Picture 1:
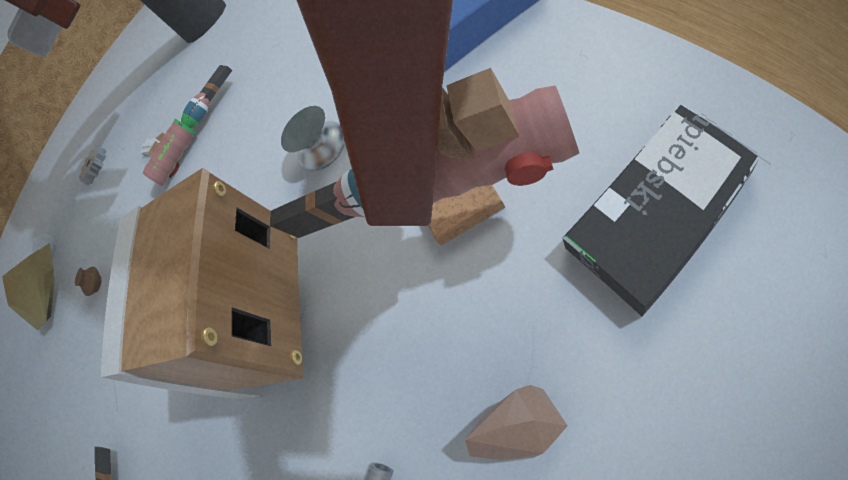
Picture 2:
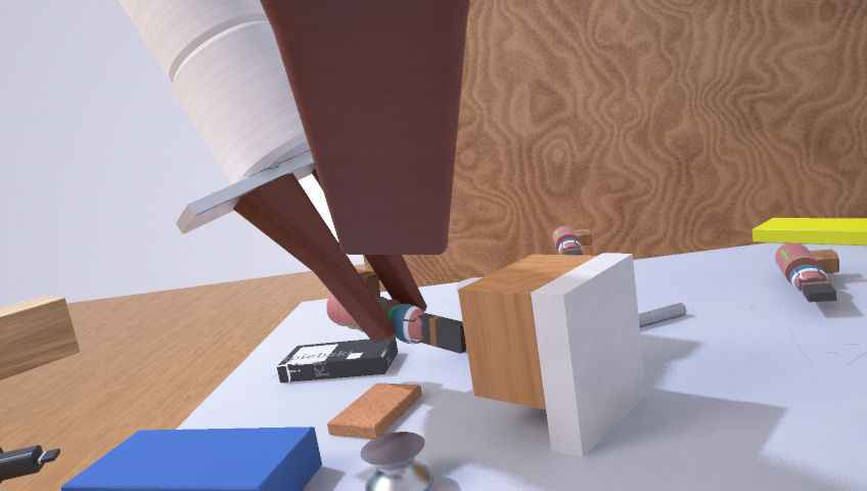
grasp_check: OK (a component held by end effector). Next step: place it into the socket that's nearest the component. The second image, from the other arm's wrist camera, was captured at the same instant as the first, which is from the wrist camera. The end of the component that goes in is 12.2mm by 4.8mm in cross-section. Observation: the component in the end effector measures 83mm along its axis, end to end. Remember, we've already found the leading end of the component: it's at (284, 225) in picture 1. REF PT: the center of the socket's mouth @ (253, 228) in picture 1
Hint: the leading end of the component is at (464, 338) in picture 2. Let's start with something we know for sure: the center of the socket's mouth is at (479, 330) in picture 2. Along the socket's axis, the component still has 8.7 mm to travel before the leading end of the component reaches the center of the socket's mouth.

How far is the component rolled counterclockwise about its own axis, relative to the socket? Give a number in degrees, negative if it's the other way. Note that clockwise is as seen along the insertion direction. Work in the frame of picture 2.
3
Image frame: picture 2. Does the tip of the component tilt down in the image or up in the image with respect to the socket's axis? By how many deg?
down, 6 deg
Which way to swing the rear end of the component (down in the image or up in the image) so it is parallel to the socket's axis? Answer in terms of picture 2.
down
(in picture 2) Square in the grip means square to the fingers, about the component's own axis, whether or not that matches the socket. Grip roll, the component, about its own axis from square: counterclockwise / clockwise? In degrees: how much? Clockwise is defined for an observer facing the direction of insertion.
counterclockwise, 14 deg
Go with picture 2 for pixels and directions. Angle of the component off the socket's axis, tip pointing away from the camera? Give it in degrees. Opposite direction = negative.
-2
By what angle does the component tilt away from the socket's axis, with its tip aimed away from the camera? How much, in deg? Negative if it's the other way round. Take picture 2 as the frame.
-2
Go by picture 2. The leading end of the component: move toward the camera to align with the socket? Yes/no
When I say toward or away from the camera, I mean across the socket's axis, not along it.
yes
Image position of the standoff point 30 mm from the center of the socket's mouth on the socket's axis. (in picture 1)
(335, 193)
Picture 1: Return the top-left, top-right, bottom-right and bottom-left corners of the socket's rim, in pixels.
(237, 209), (268, 227), (268, 246), (236, 229)
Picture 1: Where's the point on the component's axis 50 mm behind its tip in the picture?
(435, 165)
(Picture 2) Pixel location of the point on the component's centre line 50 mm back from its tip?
(383, 317)
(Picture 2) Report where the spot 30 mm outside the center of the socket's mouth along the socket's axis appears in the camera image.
(424, 324)
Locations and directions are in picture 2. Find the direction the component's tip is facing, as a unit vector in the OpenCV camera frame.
[0.72, 0.11, -0.68]
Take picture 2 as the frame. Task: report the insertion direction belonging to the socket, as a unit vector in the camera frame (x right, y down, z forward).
[0.75, 0.02, -0.66]
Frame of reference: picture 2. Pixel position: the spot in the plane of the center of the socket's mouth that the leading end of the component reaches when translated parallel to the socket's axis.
(481, 340)
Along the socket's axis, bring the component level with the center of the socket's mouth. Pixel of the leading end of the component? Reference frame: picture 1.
(262, 234)
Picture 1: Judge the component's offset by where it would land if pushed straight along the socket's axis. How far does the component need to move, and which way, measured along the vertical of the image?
3 mm toward the top
